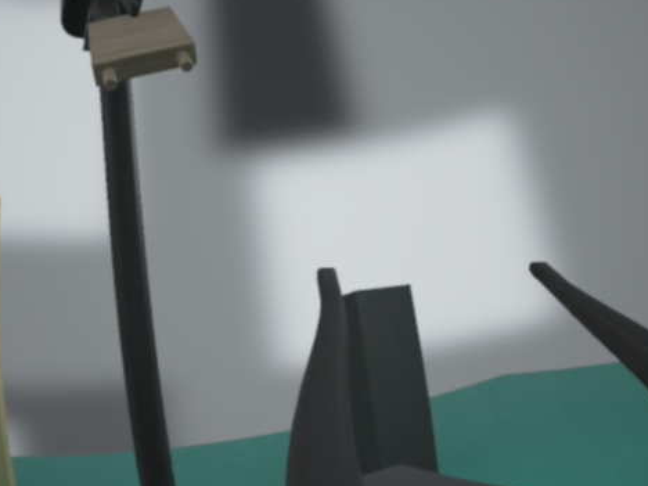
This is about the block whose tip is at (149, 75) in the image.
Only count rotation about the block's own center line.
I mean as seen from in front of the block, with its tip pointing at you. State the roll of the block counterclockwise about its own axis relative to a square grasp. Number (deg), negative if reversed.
22
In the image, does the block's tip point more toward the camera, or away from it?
toward
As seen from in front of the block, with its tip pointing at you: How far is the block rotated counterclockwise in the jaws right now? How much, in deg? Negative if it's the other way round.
22
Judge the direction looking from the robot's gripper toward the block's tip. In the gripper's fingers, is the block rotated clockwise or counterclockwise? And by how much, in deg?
22° clockwise
